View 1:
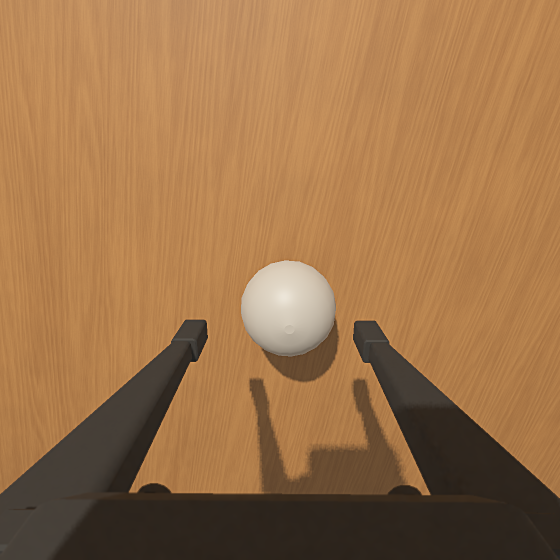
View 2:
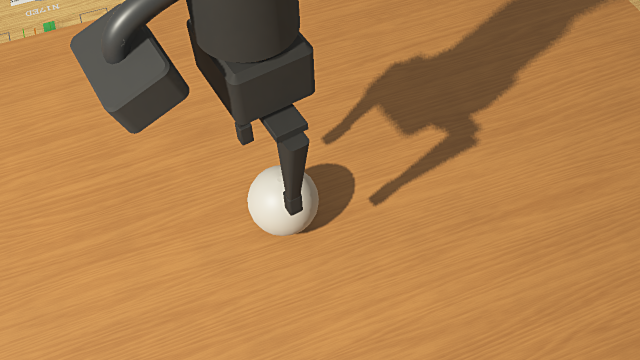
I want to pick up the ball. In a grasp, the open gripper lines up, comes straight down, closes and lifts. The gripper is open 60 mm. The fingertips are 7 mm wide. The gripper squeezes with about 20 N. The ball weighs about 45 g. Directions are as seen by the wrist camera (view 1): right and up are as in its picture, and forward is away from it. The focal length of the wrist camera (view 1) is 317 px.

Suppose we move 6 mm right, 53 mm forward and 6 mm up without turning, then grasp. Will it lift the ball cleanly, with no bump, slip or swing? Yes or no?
Yes

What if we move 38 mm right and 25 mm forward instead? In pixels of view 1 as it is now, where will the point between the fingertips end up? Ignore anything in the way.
[357, 321]

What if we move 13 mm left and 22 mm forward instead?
[253, 322]

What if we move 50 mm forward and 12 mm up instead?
[280, 294]

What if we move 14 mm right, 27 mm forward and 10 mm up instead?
[307, 301]
